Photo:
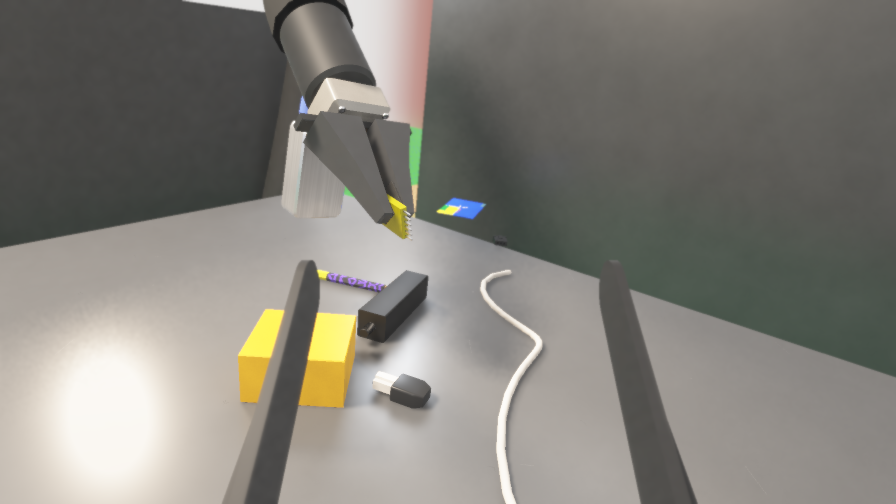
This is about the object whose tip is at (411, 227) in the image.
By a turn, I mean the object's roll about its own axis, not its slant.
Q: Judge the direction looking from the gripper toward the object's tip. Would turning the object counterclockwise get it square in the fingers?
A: Yes
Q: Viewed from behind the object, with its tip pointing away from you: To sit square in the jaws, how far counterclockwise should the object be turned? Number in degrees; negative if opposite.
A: 21
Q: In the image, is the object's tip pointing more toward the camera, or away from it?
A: Toward
